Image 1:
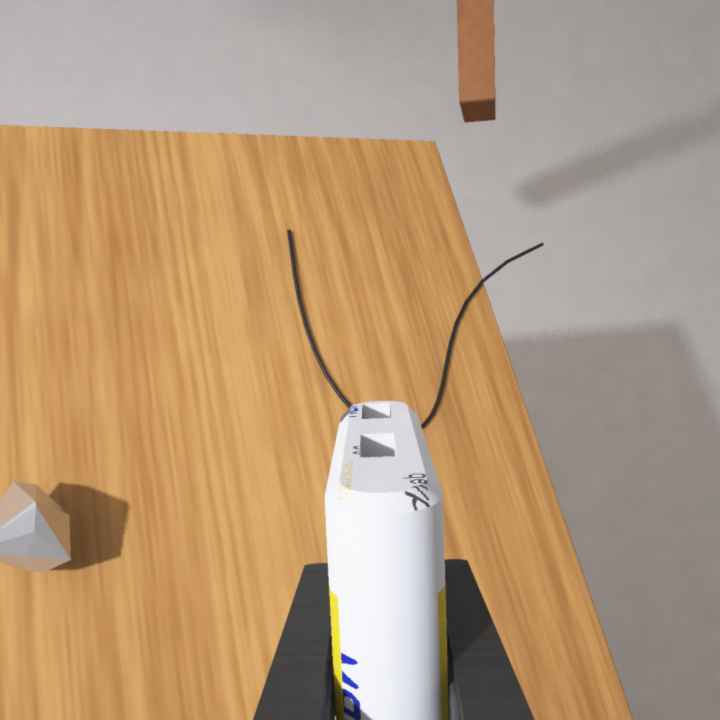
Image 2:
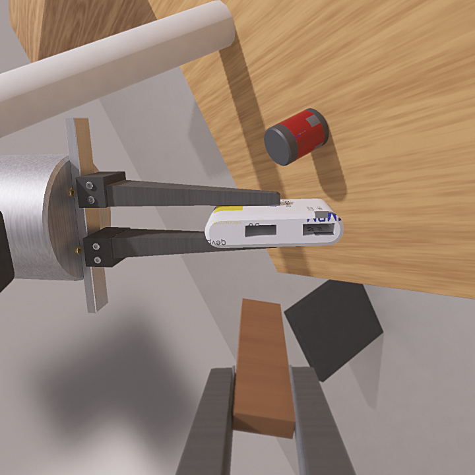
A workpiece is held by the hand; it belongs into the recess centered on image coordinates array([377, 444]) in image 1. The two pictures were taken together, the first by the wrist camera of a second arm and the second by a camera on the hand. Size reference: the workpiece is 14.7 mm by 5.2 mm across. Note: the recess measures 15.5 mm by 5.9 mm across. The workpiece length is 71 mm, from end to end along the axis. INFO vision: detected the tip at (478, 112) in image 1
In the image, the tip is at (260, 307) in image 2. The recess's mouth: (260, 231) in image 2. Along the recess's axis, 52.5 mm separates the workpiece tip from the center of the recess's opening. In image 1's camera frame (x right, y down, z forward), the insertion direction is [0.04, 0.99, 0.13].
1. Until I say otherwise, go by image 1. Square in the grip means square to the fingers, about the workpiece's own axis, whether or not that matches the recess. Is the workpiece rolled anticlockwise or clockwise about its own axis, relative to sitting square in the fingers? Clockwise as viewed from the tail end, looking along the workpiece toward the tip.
clockwise

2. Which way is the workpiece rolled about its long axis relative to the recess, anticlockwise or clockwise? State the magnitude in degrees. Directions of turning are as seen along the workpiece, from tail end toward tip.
10 deg clockwise
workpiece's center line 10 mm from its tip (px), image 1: (477, 44)
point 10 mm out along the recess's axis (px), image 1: (375, 385)
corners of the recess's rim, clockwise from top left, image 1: (360, 434), (393, 433), (397, 456), (359, 457)
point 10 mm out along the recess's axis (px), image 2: (260, 235)
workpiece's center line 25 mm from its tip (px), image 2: (261, 336)
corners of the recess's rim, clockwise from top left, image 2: (244, 225), (276, 224), (276, 236), (244, 237)
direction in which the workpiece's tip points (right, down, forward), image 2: [0.04, -0.25, 0.97]
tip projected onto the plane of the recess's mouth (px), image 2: (259, 265)
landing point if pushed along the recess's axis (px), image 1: (484, 442)

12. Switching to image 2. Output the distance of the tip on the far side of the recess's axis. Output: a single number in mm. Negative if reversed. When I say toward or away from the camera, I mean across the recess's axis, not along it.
17.7

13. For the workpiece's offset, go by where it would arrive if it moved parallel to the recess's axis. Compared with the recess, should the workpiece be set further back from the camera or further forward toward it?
Further forward
